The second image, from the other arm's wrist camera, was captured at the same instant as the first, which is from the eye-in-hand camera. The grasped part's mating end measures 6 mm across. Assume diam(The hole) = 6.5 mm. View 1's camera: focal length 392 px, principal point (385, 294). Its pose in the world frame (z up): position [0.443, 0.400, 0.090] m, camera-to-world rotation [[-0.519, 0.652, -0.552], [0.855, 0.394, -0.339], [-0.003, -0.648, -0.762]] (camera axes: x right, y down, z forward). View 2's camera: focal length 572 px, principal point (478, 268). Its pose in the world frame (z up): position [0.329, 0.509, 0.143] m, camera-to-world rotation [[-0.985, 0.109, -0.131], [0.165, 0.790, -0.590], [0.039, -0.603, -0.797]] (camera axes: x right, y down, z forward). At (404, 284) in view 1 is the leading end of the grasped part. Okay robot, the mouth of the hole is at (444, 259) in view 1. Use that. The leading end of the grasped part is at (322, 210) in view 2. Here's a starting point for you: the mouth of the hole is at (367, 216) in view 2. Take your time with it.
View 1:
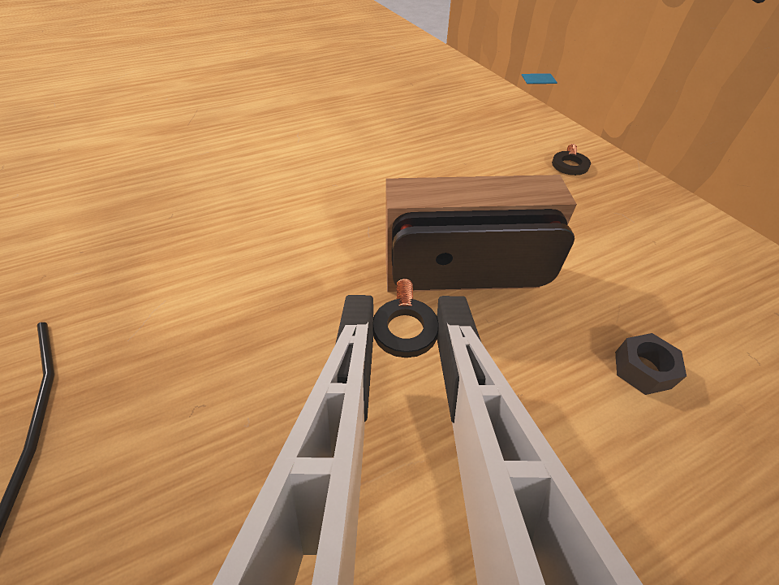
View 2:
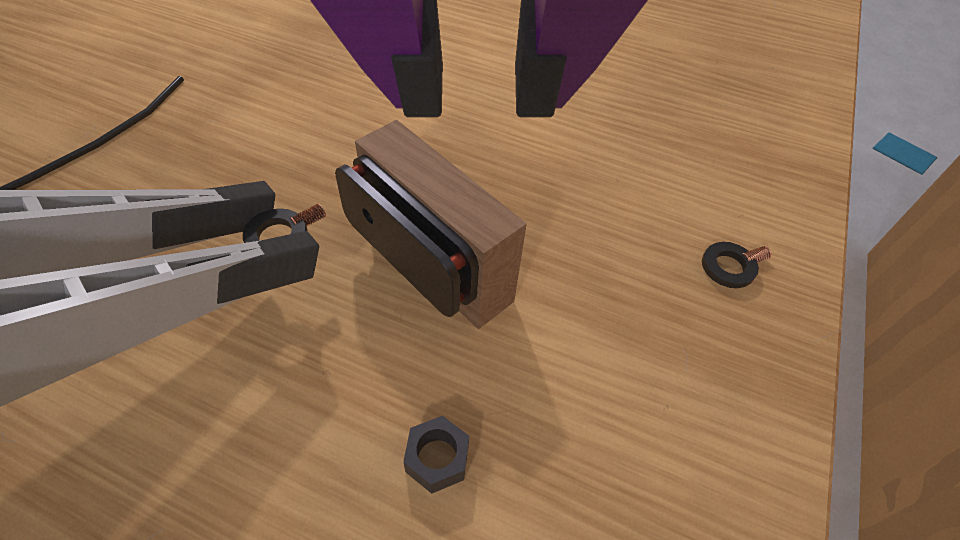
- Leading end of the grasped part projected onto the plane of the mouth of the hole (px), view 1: (402, 264)
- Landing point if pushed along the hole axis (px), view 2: (344, 197)
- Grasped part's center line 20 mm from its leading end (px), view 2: (273, 235)
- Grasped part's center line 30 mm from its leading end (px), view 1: (406, 354)
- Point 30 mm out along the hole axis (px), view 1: (456, 323)
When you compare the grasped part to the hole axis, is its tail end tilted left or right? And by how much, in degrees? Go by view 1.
Left, 2.6°
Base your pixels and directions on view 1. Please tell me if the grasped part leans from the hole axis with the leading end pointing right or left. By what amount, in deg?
Right, 2.6°
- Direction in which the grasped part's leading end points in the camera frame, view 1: [0.02, -0.76, 0.65]
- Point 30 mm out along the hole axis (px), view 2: (296, 258)
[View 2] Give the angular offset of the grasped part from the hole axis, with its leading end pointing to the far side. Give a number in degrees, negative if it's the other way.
-1.7
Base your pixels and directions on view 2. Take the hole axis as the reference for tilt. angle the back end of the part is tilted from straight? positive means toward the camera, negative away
-1.7°
